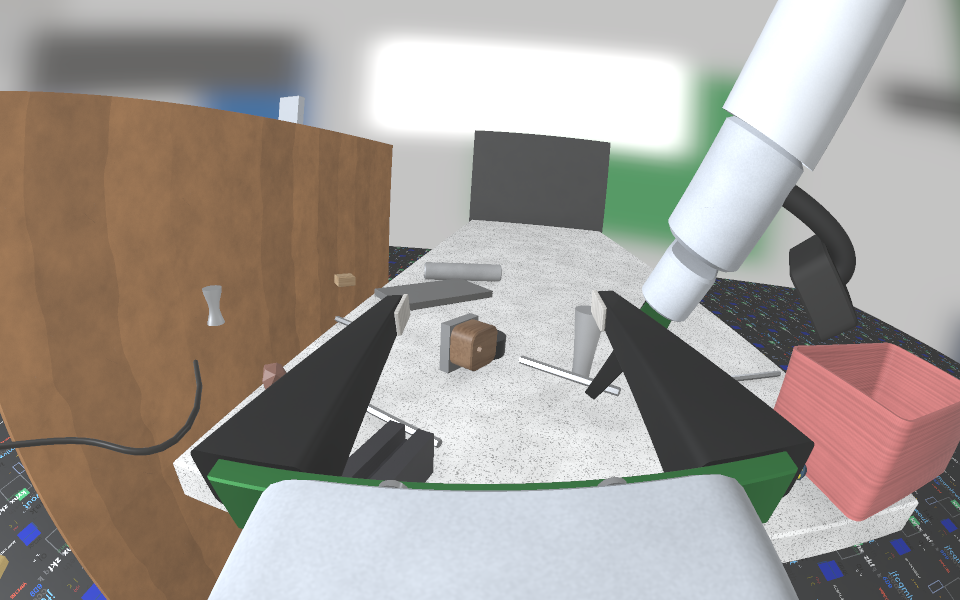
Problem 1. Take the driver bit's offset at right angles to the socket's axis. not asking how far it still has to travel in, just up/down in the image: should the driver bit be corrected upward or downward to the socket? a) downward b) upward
a
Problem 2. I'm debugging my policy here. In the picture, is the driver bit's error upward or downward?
Upward
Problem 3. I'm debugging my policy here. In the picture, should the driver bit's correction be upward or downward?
Downward
